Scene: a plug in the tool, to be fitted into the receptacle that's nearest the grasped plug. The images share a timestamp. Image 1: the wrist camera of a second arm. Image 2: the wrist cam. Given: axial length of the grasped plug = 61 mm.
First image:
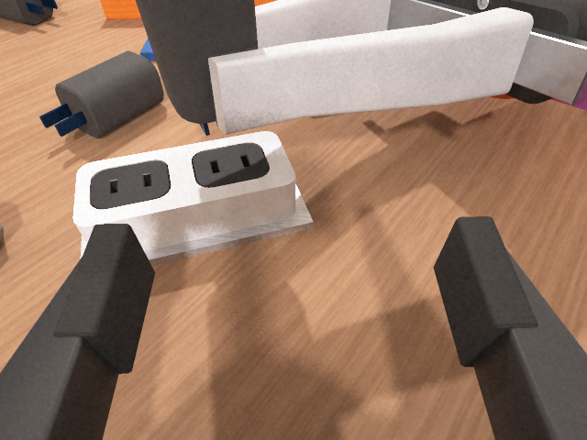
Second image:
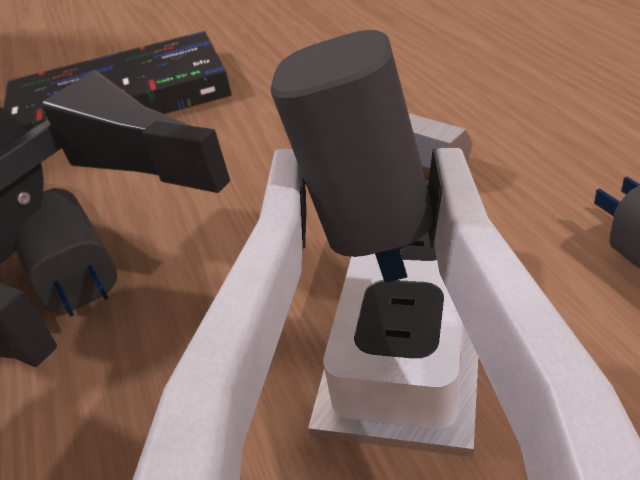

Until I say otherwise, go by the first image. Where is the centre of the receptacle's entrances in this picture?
(230, 163)
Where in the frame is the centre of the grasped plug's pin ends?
(220, 124)
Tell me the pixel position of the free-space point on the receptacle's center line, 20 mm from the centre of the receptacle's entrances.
(223, 121)
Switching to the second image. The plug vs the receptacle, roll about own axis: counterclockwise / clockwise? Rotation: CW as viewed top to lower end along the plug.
Counterclockwise
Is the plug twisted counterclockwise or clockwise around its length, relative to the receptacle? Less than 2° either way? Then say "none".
Counterclockwise
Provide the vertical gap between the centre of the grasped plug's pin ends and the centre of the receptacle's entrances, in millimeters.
20 mm
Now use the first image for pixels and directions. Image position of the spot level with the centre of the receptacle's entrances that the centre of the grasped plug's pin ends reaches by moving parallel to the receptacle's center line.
(227, 165)
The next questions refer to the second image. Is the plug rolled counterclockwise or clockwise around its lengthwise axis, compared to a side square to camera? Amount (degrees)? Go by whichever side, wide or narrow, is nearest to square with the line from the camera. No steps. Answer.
Clockwise, 7.2°
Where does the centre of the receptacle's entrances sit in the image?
(399, 316)
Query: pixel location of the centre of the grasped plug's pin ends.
(394, 264)
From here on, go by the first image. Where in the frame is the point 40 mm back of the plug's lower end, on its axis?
(199, 22)
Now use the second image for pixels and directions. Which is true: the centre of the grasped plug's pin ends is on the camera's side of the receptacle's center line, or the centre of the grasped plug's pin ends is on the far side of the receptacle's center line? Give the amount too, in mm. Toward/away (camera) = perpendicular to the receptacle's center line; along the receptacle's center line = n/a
Far side, 1 mm
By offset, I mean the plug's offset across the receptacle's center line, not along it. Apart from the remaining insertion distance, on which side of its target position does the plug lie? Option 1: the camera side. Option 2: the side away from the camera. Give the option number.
2
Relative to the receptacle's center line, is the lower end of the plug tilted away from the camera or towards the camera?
Towards
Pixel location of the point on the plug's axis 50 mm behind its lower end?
(342, 101)
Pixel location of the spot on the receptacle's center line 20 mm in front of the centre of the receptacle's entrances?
(396, 266)
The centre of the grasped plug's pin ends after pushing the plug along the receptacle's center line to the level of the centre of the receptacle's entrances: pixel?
(398, 313)
